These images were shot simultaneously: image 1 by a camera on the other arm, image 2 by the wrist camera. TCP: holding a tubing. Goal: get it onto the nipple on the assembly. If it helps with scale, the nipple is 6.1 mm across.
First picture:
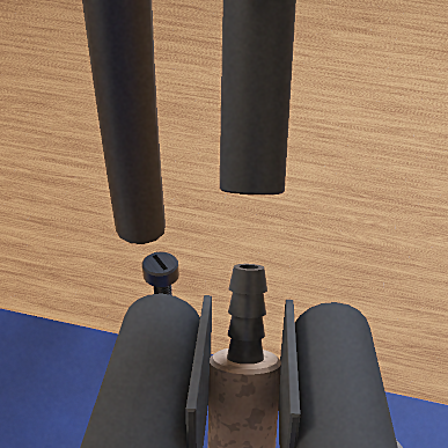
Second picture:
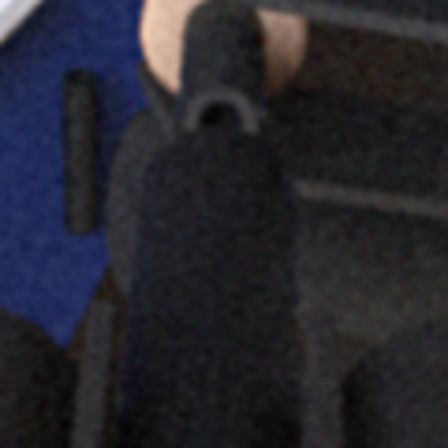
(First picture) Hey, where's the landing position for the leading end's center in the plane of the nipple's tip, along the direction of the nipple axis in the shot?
(248, 266)

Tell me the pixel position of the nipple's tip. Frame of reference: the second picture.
(220, 122)

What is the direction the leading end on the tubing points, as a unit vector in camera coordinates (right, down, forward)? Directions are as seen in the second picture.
[0.01, -0.61, 0.79]

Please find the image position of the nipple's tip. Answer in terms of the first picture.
(249, 266)

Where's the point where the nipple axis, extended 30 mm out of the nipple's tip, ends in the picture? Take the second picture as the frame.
(212, 352)

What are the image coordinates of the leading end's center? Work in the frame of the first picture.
(251, 191)

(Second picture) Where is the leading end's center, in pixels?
(217, 197)

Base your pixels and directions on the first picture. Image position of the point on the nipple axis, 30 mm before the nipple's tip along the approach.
(257, 42)

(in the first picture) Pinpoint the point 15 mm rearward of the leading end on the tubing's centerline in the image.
(256, 75)

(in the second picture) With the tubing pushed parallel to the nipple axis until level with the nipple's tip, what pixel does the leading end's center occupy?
(220, 122)

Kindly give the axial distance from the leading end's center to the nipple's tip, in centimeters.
1.10 cm
